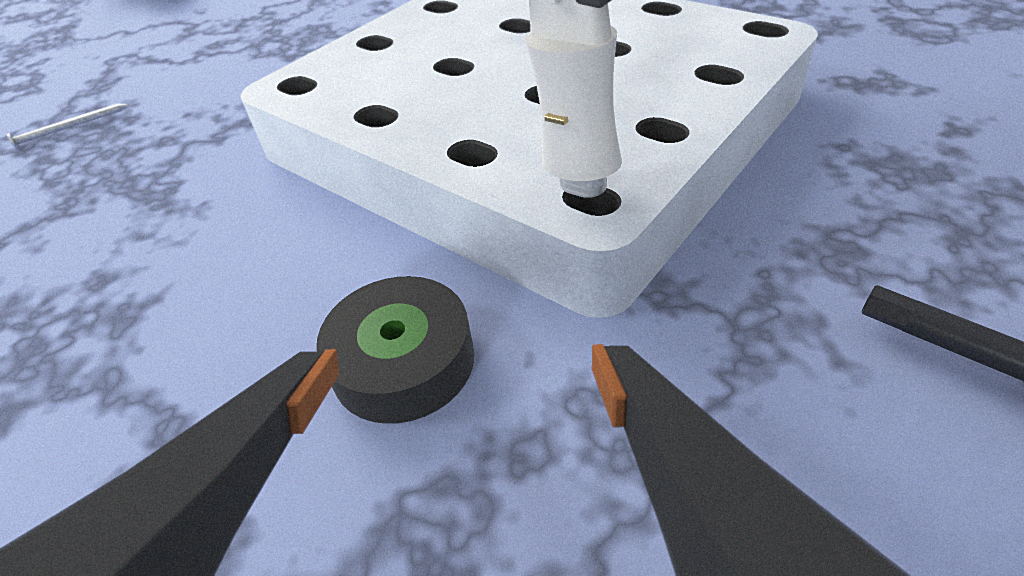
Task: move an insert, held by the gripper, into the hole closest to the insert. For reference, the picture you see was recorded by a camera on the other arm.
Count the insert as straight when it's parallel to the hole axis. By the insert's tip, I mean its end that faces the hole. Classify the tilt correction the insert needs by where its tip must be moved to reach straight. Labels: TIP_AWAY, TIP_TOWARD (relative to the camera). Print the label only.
TIP_AWAY
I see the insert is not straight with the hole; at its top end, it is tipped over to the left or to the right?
It is tipped to the left.
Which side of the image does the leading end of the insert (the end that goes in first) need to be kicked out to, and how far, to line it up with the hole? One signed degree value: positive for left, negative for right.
4.4°
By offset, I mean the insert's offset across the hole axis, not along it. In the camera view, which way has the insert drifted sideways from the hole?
To the left
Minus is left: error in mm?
-2.2 mm
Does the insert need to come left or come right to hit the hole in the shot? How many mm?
Right, 2.2 mm
